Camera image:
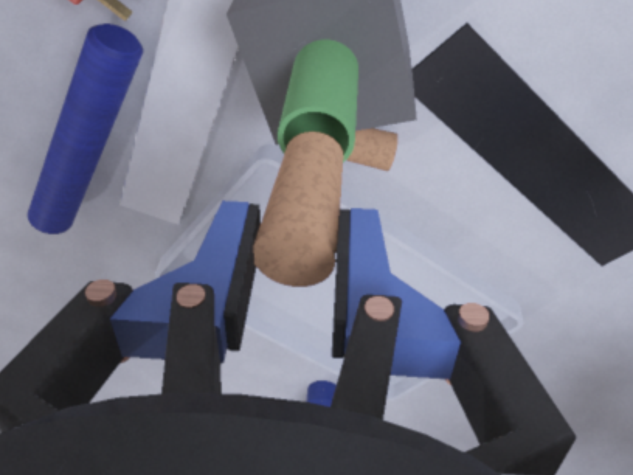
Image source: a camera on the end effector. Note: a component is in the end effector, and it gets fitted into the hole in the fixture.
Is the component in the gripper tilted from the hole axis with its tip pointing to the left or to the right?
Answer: Right
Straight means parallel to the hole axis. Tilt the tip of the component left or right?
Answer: Left
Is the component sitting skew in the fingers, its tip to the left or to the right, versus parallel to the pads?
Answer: Right
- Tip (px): (314, 156)
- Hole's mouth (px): (316, 139)
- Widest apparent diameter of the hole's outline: 66 px
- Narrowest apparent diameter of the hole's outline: 54 px
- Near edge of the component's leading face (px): (317, 132)
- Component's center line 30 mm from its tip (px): (296, 246)
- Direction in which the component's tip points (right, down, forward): [0.12, -0.61, 0.78]
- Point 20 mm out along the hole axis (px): (308, 192)
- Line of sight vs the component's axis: 37 degrees
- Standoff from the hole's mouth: 5.3 mm
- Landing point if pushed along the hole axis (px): (316, 143)
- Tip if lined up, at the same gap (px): (314, 152)
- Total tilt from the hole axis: 2 degrees
